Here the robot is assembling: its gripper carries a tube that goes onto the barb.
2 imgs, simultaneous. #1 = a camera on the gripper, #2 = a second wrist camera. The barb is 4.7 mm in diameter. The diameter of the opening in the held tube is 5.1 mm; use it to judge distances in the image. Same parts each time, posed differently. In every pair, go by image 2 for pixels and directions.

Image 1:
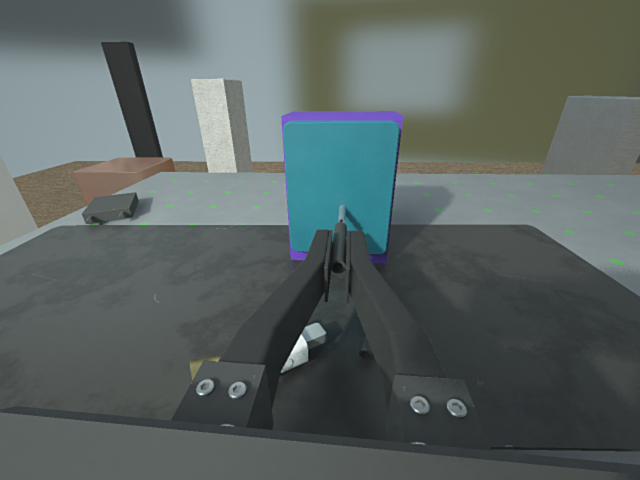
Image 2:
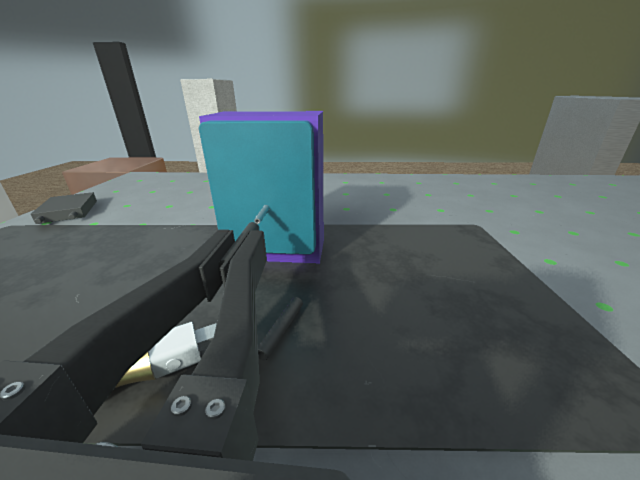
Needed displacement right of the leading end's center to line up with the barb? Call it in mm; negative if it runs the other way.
0.4
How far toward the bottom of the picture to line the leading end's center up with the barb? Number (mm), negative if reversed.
-1.3
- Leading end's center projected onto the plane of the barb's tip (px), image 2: (256, 223)

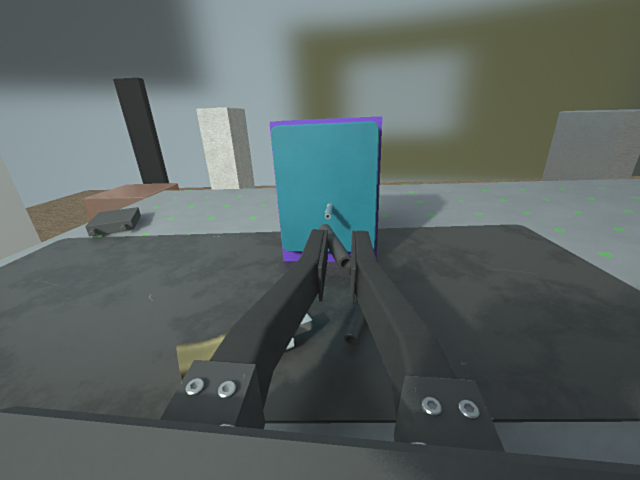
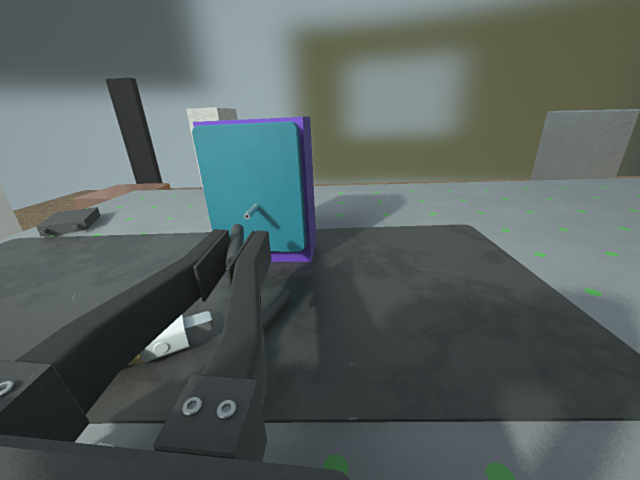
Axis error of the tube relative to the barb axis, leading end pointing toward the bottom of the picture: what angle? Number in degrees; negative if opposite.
-1
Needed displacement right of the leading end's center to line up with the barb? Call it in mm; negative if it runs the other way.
0.9
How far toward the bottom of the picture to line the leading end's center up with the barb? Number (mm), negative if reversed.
-3.3
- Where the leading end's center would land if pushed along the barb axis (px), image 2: (246, 221)

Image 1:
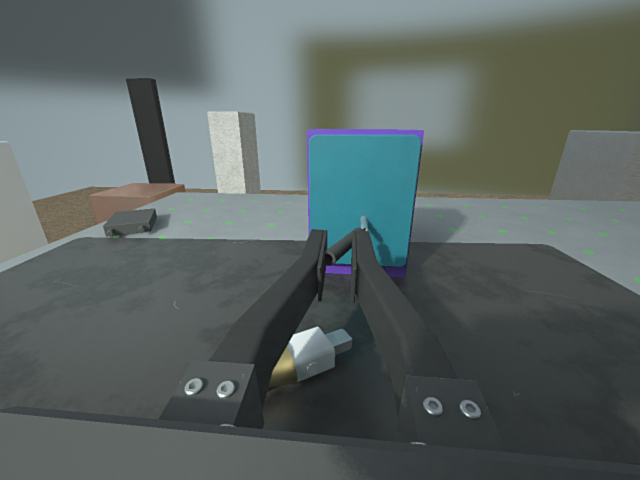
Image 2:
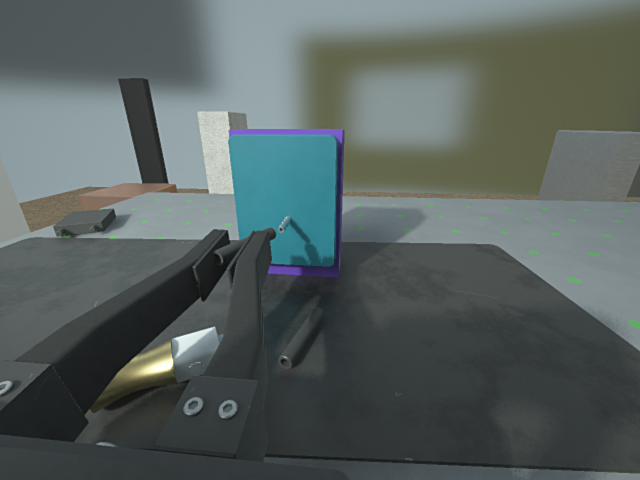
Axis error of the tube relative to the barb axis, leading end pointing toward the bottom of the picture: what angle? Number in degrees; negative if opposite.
2
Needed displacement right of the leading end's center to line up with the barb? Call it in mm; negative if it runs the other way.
3.8
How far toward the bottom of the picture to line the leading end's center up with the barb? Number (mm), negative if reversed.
0.9
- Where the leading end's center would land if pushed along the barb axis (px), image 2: (275, 228)

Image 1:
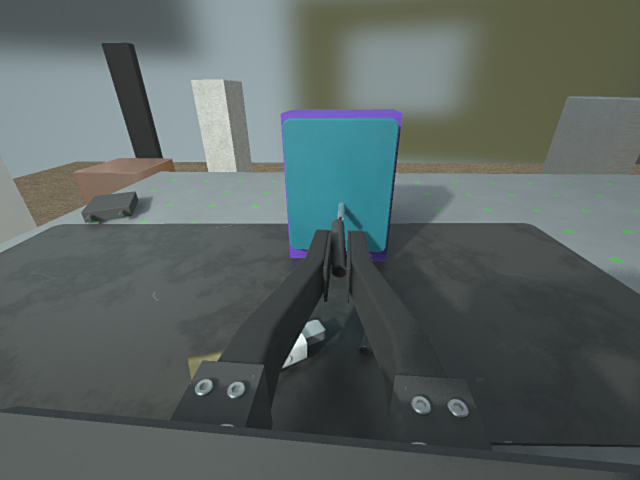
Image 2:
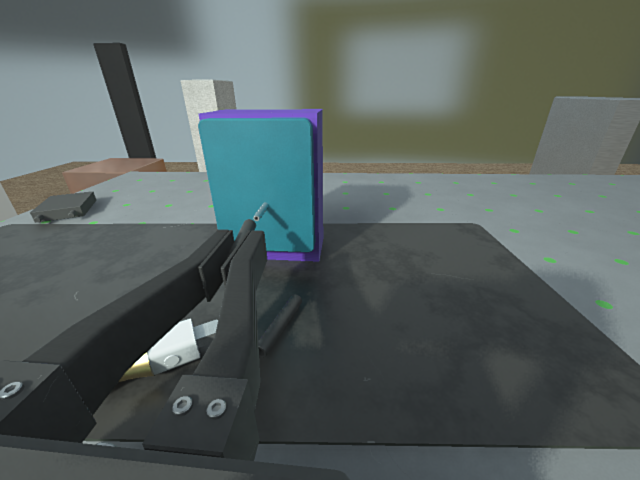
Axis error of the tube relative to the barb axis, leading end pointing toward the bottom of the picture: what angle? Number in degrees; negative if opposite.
-6
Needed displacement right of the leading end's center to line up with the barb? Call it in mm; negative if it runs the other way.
1.7
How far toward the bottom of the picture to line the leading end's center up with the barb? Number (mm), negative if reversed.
-0.7
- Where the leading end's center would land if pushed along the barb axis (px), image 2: (253, 219)

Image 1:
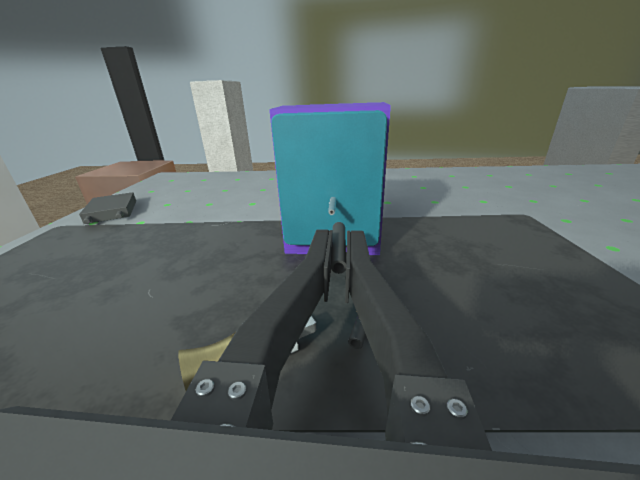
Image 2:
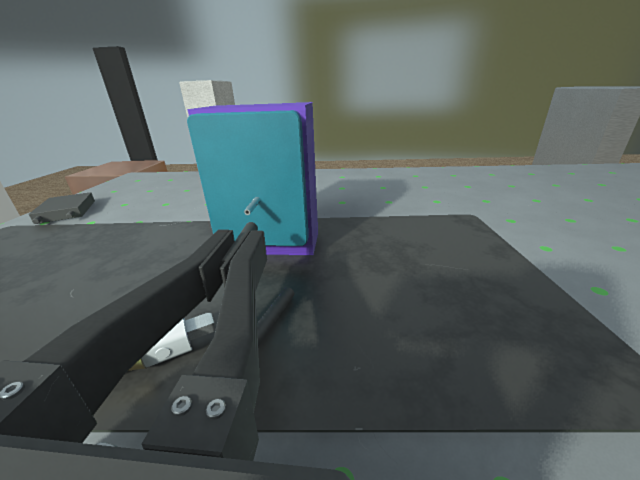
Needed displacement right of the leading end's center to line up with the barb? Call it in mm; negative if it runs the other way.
-5.2
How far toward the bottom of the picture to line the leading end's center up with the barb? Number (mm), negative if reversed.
-6.1
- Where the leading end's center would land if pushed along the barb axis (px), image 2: (256, 221)
